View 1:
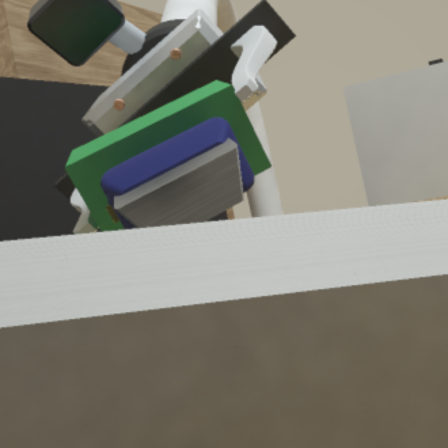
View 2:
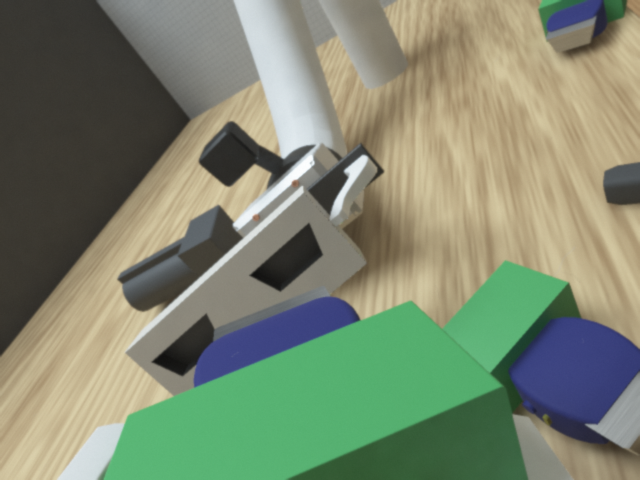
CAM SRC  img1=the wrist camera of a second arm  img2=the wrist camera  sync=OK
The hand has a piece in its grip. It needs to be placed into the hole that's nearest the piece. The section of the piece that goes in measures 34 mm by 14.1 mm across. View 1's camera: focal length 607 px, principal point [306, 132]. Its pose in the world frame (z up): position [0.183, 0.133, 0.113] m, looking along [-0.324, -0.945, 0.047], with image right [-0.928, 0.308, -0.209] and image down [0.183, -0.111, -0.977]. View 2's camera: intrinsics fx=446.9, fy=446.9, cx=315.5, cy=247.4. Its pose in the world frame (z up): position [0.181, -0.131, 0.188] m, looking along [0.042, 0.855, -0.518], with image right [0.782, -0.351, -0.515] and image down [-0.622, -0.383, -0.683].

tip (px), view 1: [190, 200]
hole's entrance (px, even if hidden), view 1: [174, 337]
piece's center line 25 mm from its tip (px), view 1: [180, 180]
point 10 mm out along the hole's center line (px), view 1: [174, 305]
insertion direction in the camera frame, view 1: [0.20, 0.23, -0.95]
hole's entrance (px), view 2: [290, 261]
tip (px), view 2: [277, 325]
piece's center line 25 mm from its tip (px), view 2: [287, 367]
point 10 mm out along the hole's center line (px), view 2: [289, 268]
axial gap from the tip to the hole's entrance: 61.3 mm
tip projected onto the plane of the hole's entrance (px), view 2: [283, 266]
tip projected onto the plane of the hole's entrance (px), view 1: [198, 333]
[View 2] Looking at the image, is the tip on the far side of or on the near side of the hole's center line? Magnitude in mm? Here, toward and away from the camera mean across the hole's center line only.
2.5 mm to the far side
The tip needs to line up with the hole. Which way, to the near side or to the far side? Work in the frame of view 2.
near side
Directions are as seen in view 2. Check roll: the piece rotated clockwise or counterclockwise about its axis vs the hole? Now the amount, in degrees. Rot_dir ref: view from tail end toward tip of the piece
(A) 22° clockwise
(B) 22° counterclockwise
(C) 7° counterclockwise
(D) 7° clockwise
A
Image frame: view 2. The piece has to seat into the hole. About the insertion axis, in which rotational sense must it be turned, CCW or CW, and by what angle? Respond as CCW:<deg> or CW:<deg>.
CCW:22
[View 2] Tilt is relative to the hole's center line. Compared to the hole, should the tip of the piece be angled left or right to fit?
Right.
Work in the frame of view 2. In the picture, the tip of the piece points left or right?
left
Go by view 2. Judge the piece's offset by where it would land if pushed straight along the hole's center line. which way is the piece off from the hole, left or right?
left
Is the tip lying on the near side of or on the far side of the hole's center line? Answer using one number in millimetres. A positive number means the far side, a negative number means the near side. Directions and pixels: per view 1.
-0.4
